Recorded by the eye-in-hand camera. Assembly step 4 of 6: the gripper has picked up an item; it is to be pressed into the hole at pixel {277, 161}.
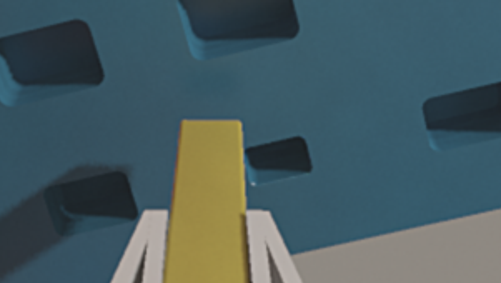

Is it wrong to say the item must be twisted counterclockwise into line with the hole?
No

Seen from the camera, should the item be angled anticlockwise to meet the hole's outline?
Yes

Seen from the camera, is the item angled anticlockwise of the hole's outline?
No

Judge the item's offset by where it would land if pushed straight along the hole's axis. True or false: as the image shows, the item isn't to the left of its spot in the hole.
False

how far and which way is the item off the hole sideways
11.0 mm left

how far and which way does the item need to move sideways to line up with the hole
11.0 mm right

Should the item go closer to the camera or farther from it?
Farther

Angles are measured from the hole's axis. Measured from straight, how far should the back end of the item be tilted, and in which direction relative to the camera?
3°, away from the camera
